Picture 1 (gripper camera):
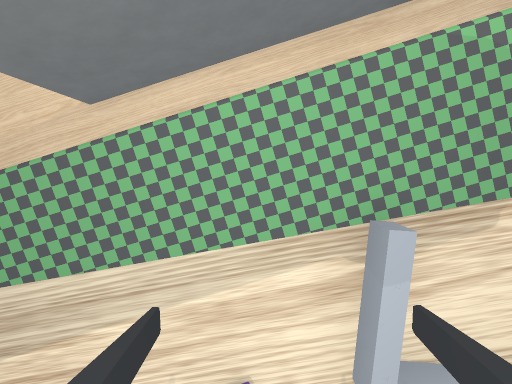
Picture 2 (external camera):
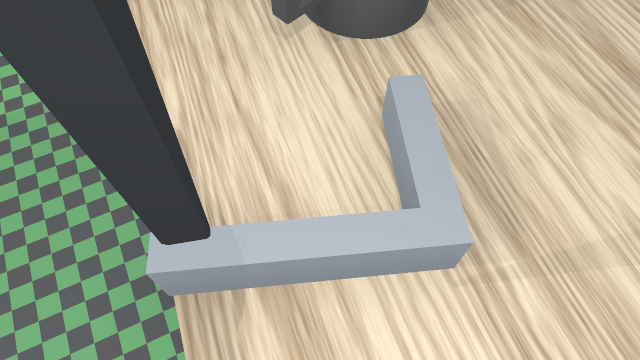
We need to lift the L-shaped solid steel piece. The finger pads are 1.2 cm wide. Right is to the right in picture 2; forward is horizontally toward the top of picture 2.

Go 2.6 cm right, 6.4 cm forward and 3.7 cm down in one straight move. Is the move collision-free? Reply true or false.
true
